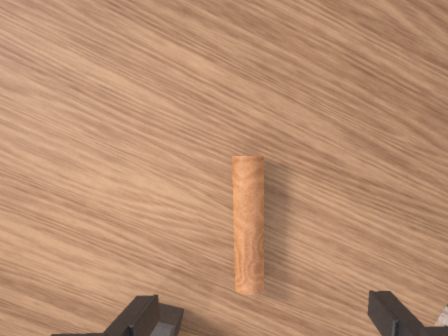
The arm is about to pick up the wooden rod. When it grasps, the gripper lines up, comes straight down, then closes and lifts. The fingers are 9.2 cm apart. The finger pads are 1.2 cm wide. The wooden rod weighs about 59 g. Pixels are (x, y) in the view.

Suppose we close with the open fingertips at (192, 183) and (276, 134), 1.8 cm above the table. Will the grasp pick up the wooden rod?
No
